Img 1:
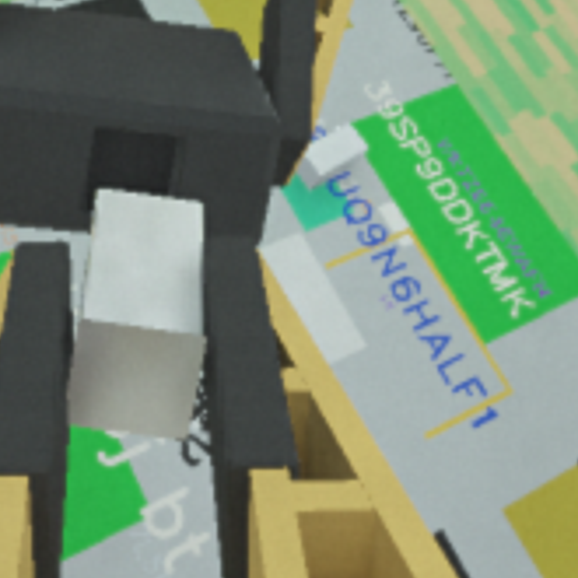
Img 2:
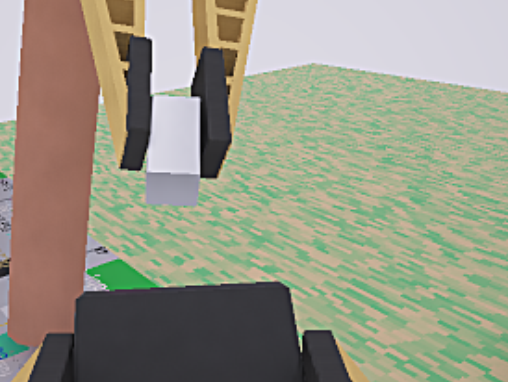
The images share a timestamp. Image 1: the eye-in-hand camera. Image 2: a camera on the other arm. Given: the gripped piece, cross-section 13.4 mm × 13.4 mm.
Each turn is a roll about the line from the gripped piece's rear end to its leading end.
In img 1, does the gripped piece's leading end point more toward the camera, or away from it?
Away

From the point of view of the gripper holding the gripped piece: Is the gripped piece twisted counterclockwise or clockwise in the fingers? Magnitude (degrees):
Clockwise, 9.0°
